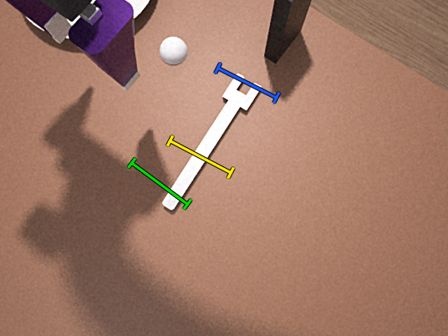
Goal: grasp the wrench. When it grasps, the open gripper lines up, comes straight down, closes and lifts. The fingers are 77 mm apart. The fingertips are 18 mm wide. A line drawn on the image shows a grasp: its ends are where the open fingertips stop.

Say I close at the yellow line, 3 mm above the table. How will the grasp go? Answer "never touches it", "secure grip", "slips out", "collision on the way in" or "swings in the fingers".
secure grip
